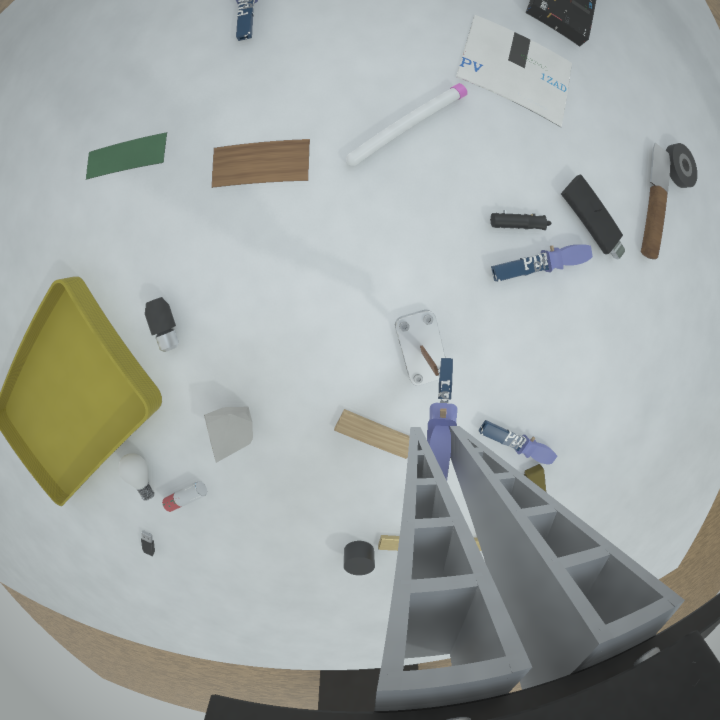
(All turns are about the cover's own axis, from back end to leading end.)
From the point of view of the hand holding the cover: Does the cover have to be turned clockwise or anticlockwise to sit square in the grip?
Clockwise
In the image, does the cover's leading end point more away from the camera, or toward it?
Away
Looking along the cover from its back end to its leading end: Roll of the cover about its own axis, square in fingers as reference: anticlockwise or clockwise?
Anticlockwise
